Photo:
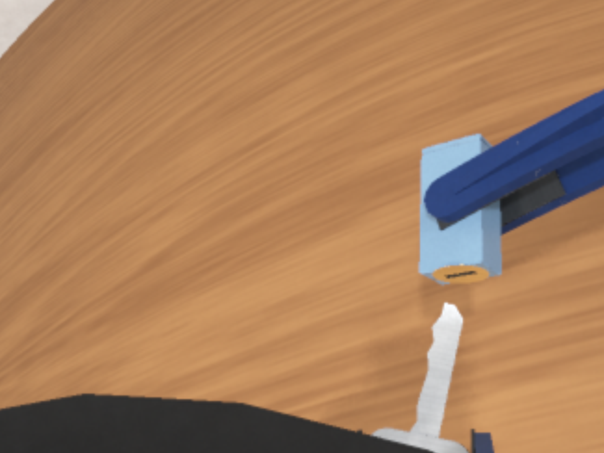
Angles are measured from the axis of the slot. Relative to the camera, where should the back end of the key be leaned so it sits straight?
Toward the camera

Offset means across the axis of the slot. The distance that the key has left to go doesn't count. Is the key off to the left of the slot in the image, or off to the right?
It's off to the left.

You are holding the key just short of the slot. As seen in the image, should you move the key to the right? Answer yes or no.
Yes

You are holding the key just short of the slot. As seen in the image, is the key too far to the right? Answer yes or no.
No

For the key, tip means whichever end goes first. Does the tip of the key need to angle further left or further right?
Further left

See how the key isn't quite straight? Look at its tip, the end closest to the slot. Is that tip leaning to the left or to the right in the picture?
Right
